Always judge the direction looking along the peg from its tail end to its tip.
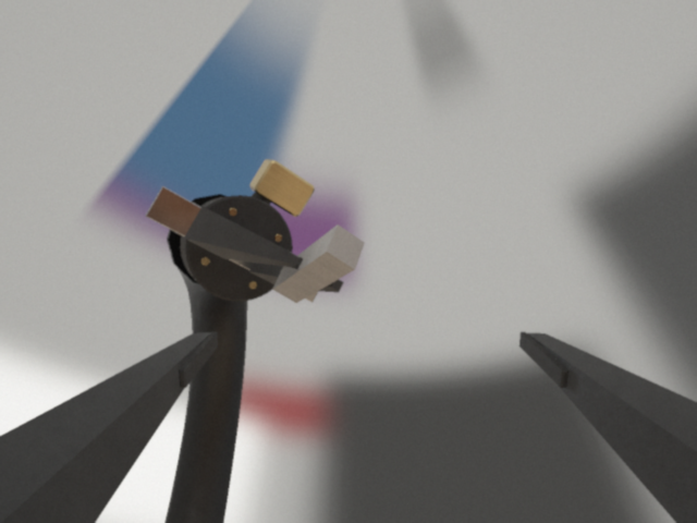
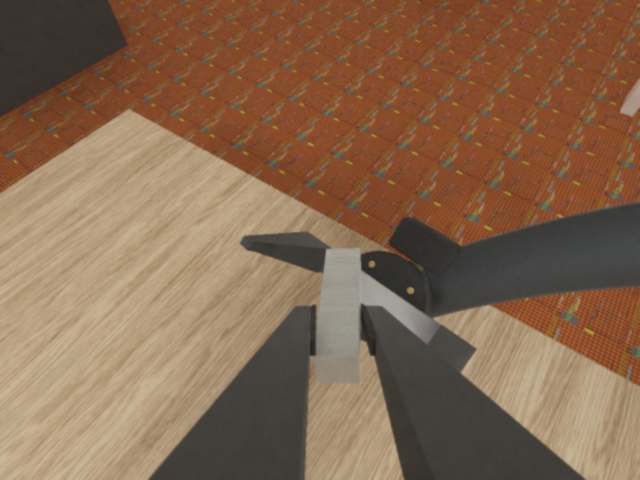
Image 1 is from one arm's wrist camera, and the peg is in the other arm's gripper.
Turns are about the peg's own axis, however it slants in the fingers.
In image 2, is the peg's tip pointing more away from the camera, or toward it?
Away
